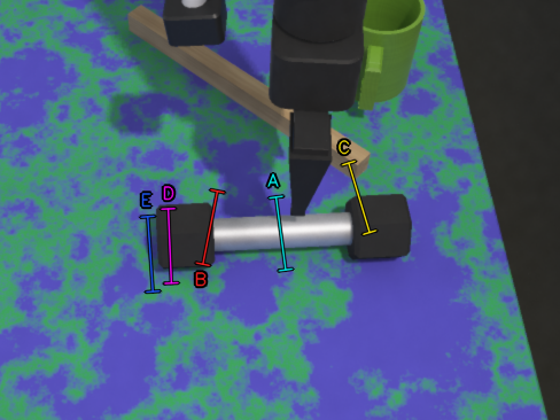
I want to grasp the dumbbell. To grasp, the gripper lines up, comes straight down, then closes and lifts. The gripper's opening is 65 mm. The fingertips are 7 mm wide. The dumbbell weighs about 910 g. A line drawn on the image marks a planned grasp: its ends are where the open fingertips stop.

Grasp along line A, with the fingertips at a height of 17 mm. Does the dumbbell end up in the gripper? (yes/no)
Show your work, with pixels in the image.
Open fingertips: (276, 197) and (285, 269)
Way in: clear.
The fingers overlap it by 17 mm from their tips.
Width at the pads: 23 mm
Once gripped, the pads press on it head-on.
Weight: about 910 g
Center of mass: (281, 231), 1 mm horizontally from the middle of where it's gripped
The pads can hold that.
Answer: yes
